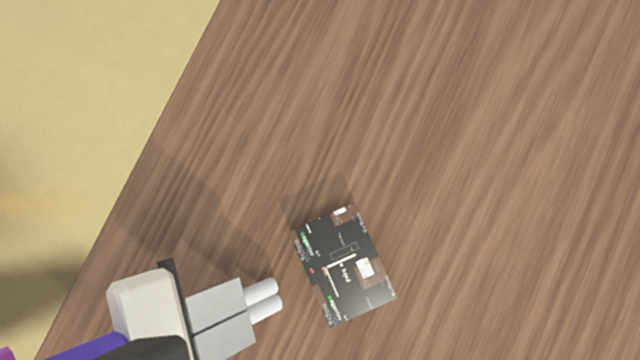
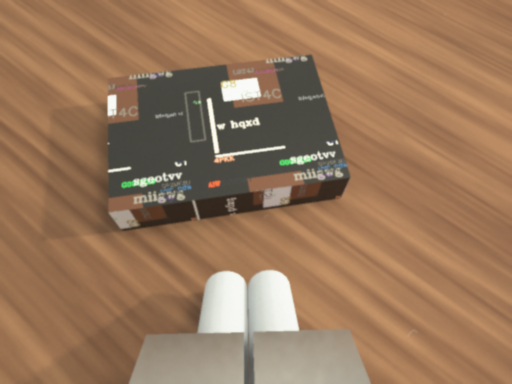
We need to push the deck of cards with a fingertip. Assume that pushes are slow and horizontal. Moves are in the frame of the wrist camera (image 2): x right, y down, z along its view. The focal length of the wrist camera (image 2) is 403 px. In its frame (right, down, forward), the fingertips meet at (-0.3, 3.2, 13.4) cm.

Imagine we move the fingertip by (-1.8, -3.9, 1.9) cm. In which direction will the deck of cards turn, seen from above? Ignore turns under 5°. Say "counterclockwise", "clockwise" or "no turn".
clockwise

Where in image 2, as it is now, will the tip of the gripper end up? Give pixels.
(201, 175)

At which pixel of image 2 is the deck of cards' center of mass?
(222, 137)

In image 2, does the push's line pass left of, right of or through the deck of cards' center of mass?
Left of it

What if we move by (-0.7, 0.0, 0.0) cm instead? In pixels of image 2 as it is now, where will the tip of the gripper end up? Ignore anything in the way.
(226, 288)

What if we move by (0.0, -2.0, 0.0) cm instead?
(247, 229)

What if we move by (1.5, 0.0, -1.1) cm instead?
(296, 297)

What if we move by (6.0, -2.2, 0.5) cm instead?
(422, 220)
